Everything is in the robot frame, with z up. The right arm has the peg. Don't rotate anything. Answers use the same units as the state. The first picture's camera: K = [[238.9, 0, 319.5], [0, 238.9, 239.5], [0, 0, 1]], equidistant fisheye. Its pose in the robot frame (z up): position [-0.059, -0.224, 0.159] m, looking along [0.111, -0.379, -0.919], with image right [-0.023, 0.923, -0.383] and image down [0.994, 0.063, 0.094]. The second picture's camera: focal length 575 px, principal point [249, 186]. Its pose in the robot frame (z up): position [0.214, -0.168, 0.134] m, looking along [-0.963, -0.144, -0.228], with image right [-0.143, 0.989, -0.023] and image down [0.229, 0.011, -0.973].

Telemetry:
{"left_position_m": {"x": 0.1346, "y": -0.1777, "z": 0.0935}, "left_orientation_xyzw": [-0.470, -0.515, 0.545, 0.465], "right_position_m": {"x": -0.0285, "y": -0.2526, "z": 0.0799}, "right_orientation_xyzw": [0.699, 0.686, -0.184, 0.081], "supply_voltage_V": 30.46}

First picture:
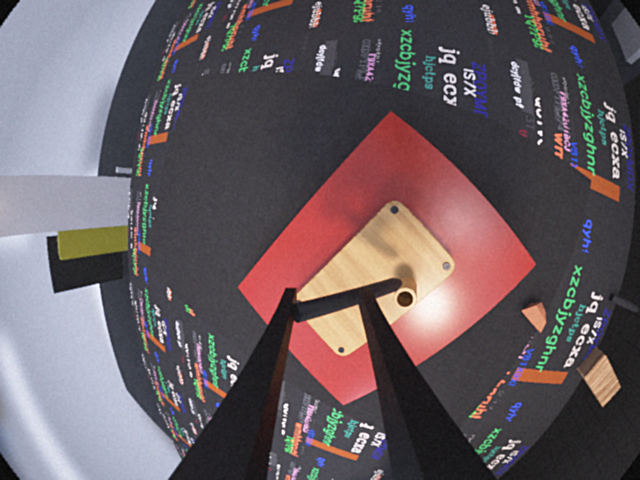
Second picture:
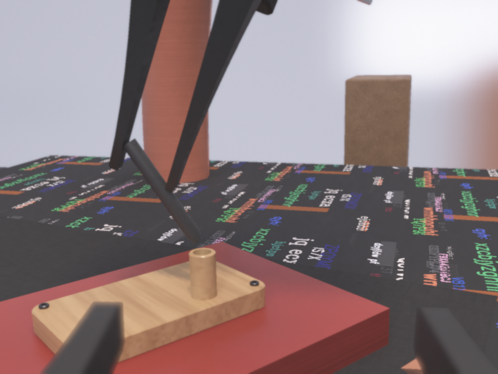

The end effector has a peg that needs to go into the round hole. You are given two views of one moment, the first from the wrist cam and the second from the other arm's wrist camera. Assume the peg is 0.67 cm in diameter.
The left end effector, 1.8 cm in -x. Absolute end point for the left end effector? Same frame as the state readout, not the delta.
{"x": 0.1166, "y": -0.1777, "z": 0.0935}
